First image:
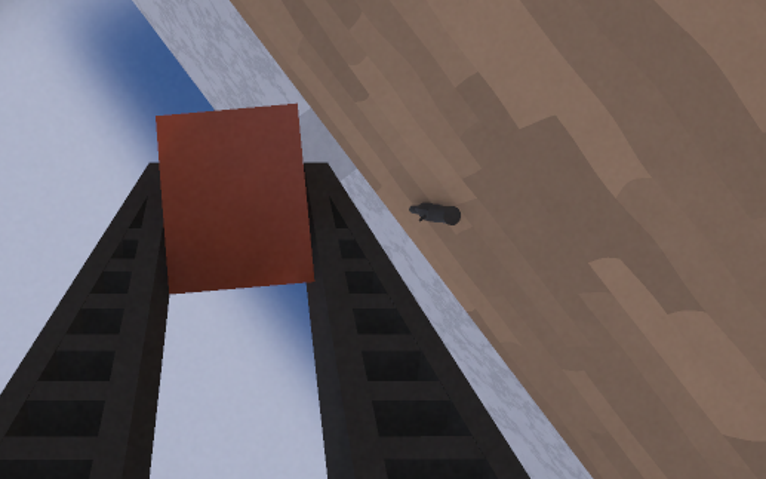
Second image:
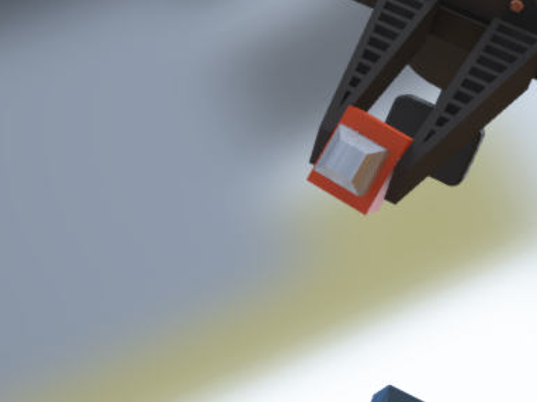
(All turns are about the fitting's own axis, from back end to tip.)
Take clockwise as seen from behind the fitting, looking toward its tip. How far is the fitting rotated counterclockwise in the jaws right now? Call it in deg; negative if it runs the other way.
5

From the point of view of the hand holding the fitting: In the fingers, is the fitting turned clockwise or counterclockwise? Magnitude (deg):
Counterclockwise, 5°

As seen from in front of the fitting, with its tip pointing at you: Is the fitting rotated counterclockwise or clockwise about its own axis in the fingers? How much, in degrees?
Clockwise, 5°

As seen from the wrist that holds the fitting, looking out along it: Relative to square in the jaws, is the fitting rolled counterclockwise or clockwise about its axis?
Counterclockwise

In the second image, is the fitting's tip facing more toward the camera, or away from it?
Toward
